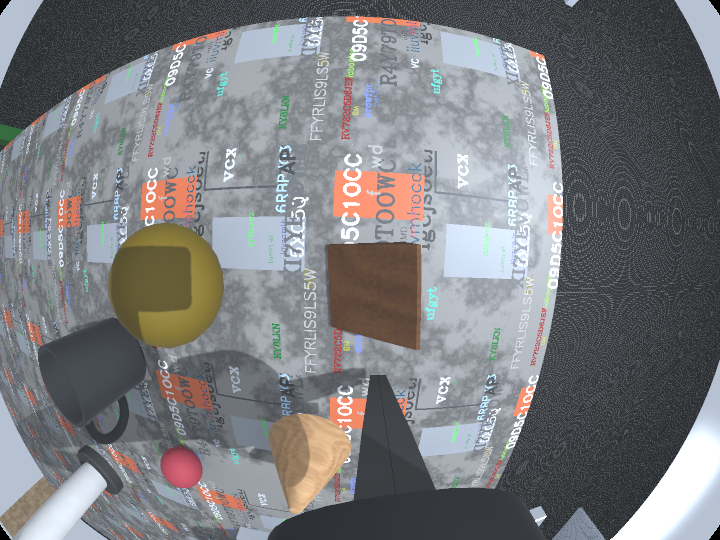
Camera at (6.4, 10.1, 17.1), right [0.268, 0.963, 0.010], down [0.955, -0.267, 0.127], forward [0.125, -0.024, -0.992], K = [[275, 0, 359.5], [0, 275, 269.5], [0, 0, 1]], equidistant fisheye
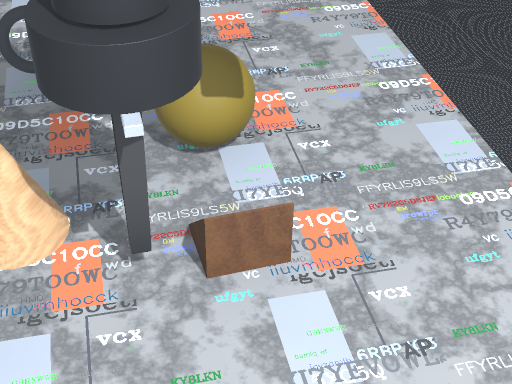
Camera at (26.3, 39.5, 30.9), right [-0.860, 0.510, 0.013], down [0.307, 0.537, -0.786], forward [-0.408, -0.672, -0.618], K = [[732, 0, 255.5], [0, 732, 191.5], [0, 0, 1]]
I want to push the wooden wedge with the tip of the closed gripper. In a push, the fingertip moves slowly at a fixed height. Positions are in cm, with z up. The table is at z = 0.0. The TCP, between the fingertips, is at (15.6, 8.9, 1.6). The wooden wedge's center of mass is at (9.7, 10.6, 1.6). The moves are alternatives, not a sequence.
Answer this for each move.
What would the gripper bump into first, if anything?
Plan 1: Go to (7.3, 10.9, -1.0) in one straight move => The wooden wedge
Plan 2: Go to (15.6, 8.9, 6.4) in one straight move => Nothing
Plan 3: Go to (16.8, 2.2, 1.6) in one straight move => Nothing
